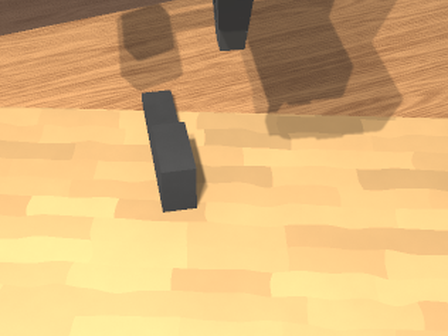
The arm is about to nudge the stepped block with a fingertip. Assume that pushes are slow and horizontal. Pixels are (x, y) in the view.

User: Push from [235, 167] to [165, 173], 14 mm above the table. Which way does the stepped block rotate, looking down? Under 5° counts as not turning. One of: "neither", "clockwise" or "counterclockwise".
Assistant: clockwise
